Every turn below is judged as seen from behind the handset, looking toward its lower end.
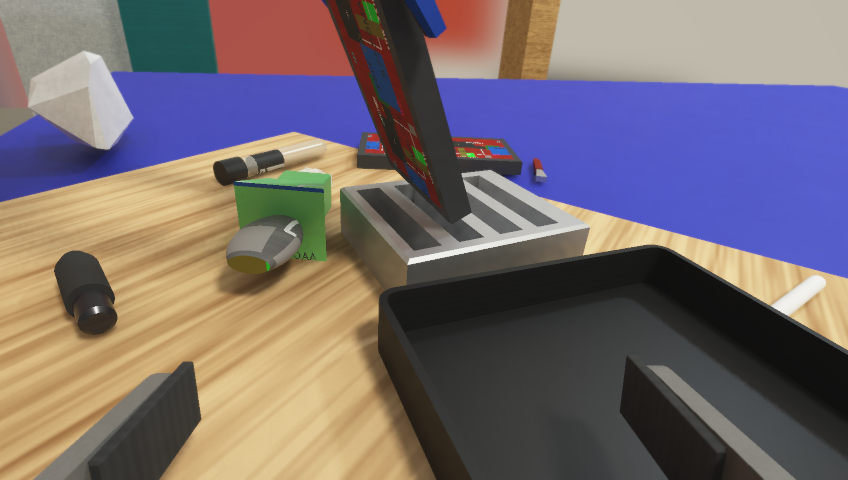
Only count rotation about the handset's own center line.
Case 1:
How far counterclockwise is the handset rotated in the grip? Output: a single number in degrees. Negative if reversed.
-3
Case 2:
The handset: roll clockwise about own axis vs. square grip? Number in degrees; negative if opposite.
3
